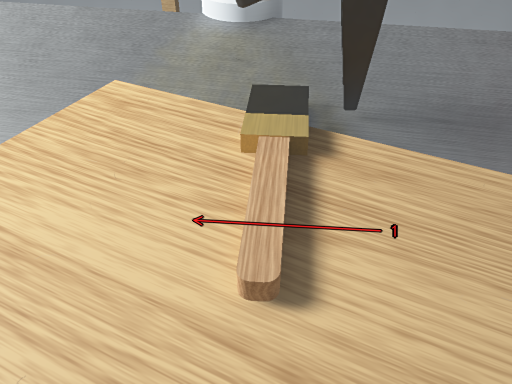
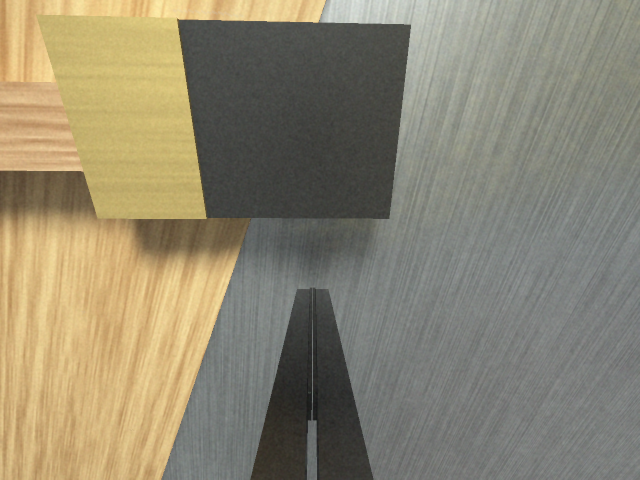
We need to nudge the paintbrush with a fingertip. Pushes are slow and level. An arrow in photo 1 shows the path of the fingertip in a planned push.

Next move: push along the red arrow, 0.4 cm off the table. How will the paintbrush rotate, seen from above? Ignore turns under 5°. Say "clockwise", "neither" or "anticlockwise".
clockwise

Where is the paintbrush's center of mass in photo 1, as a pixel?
(273, 148)
